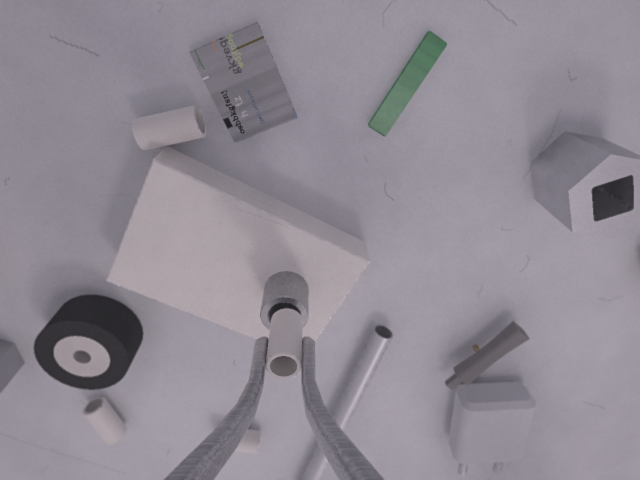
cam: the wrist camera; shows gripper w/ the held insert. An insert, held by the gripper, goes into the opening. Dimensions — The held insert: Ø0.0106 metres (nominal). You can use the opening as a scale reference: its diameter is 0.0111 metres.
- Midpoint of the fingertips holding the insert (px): (285, 341)
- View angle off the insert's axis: 38°
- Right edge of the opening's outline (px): (300, 317)
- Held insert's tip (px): (286, 321)
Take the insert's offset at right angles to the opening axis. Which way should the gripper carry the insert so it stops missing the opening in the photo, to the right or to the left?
It should carry it to the left.
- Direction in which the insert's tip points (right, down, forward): [-0.04, -0.47, 0.88]
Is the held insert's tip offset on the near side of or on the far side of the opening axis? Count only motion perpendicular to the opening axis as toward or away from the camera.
Near side
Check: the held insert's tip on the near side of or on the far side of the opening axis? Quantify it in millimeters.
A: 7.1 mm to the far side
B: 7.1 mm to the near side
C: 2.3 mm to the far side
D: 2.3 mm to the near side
D
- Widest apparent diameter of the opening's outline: 32 px
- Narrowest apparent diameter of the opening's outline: 25 px
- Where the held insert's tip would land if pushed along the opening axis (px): (287, 311)
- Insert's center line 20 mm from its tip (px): (283, 363)
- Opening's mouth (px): (284, 316)
